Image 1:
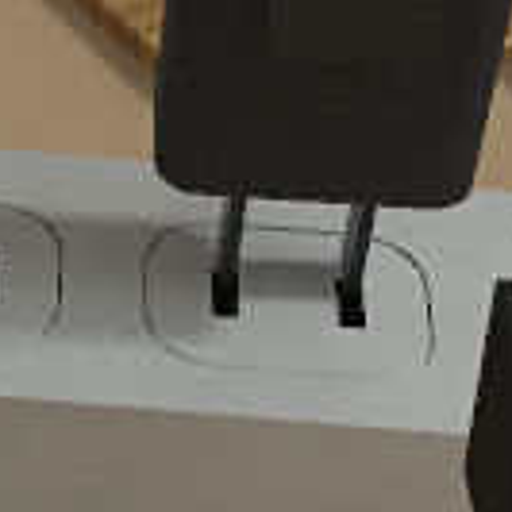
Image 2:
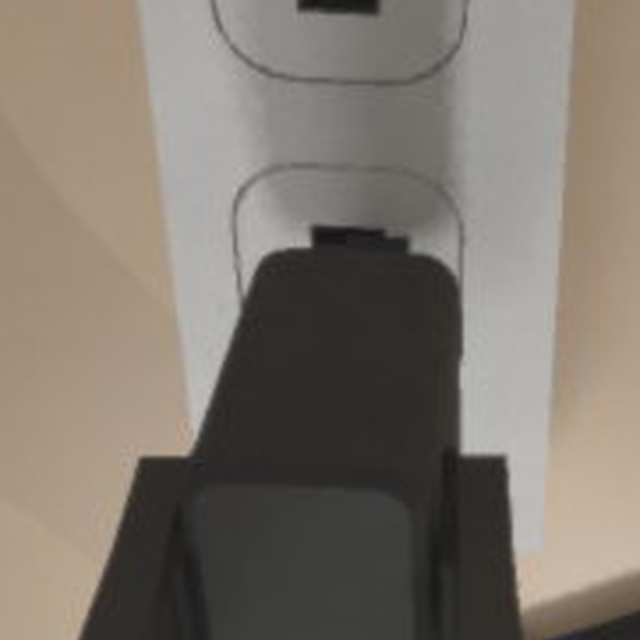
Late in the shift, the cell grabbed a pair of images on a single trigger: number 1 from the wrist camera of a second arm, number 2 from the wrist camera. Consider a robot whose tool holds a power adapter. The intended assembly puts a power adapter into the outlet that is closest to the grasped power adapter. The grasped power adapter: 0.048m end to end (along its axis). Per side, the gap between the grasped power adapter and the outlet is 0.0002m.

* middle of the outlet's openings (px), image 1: [287, 298]
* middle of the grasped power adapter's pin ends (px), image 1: [287, 275]
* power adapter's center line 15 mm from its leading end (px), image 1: [307, 156]
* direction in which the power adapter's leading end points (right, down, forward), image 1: [-0.06, 0.75, 0.66]
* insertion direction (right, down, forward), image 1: [-0.07, 0.75, 0.66]
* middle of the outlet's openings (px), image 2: [350, 292]
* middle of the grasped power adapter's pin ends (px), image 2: [382, 295]
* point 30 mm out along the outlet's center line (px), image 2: [304, 476]
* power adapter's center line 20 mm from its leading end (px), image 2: [357, 411]
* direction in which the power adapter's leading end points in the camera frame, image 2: [0.06, -0.64, 0.77]
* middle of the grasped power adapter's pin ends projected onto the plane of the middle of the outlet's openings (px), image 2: [382, 294]
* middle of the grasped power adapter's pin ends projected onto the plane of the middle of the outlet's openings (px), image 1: [286, 277]

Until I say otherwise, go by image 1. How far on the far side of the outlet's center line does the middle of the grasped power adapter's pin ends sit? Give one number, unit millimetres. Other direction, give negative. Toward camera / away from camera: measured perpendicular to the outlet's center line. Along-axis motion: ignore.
3

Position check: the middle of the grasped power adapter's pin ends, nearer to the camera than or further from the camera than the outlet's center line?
further

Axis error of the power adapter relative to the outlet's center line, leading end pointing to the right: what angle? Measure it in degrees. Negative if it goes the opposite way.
1

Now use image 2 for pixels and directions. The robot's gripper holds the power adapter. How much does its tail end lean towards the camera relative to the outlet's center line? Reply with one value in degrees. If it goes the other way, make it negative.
1

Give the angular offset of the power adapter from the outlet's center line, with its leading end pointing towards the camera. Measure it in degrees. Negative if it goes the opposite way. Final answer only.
-1
